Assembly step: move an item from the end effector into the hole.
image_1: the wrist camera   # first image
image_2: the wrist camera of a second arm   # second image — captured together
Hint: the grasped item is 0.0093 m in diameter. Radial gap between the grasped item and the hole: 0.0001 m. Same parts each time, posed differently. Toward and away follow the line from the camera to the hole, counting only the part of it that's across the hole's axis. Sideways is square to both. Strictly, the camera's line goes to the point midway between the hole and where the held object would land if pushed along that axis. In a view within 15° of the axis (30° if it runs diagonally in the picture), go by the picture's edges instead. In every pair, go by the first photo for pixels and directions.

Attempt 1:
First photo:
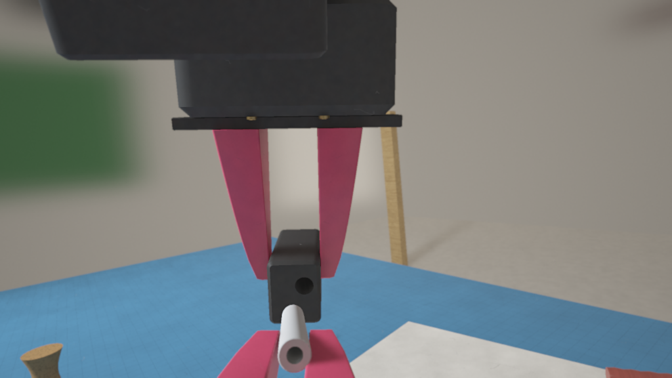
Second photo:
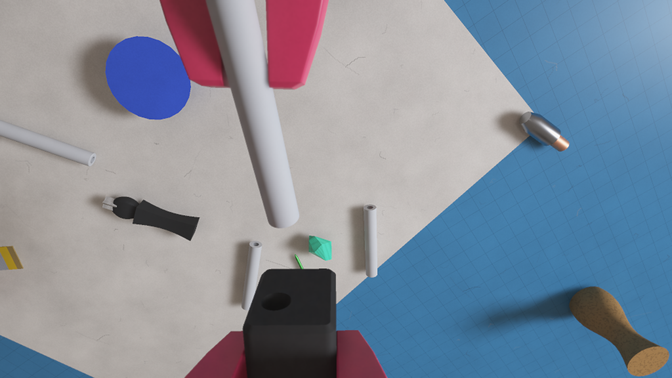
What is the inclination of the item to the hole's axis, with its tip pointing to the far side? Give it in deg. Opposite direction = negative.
+20
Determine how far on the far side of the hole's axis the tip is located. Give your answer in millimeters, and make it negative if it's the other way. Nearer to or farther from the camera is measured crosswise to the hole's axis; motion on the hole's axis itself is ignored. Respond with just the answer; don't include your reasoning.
+1.4
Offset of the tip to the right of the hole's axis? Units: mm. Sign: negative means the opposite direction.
-3.4
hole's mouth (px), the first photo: (304, 285)

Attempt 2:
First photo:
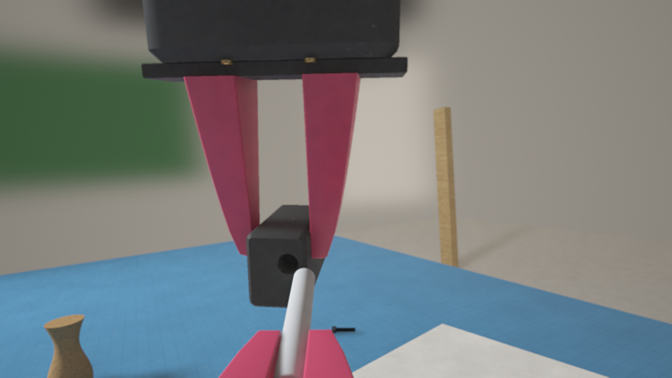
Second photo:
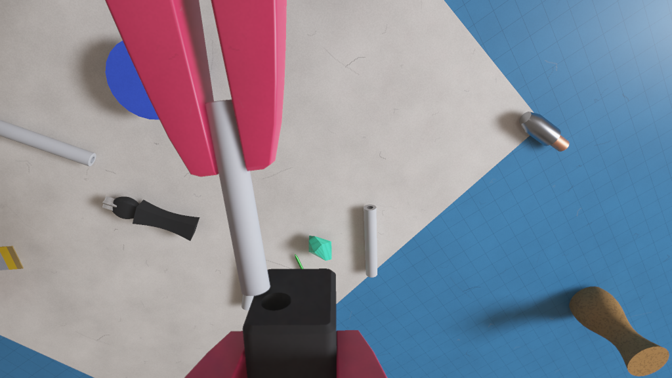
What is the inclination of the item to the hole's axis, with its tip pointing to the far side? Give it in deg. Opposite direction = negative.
-2
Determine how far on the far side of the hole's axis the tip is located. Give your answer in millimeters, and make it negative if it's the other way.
+1.4
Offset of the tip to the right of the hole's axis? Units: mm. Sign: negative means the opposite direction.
+9.3
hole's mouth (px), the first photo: (287, 264)

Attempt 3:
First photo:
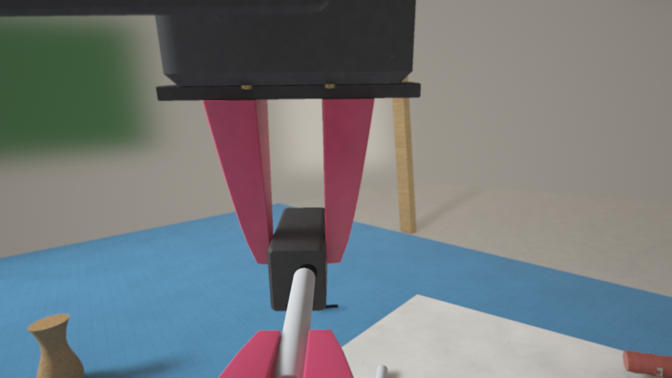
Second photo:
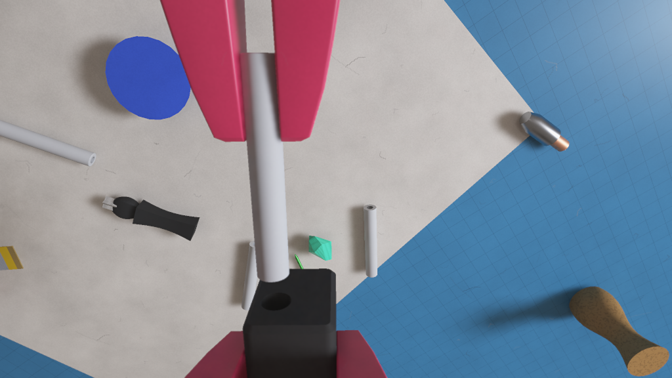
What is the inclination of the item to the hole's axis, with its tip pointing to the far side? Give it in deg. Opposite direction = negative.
0
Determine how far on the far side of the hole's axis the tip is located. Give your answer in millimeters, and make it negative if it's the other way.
-4.5
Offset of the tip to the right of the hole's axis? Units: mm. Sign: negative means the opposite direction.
-1.2
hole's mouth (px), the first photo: (307, 273)

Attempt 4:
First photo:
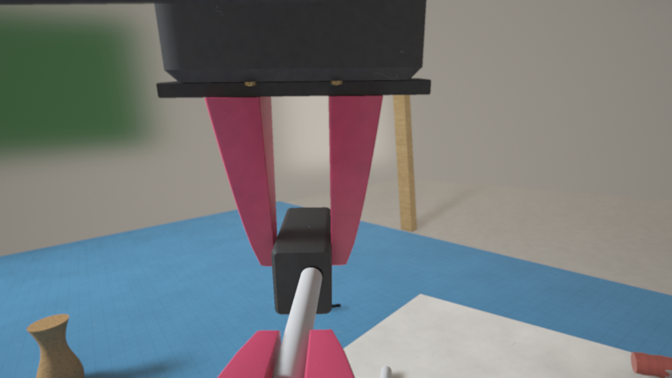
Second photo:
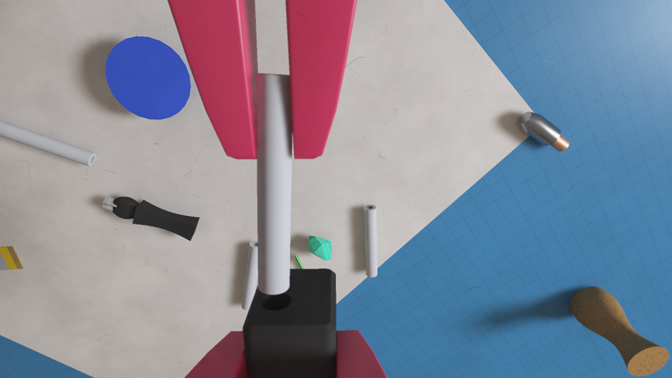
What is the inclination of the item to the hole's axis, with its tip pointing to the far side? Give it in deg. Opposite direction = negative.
-1
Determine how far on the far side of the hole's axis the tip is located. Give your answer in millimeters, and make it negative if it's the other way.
-3.6
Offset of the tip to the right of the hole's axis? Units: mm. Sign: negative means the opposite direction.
-0.7
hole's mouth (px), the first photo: (313, 275)

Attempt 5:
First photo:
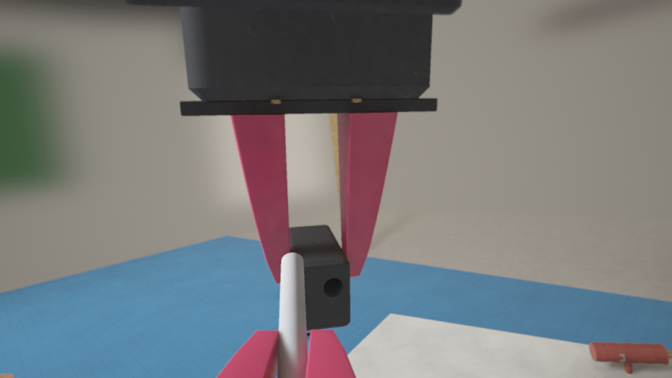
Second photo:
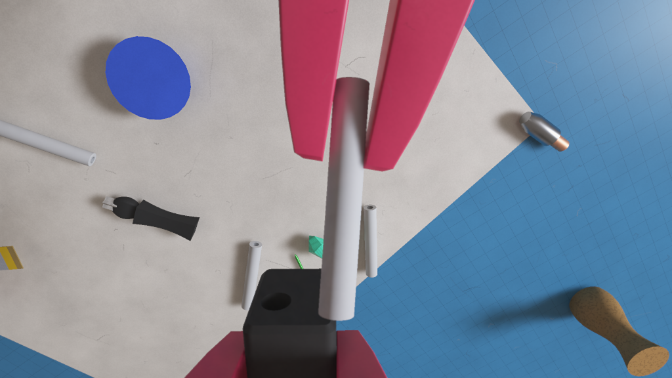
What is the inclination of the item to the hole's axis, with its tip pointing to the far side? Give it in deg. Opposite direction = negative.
-16
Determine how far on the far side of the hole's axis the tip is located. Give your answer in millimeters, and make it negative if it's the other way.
-22.2
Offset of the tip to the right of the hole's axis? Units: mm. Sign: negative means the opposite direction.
-14.1
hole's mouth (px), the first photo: (333, 287)
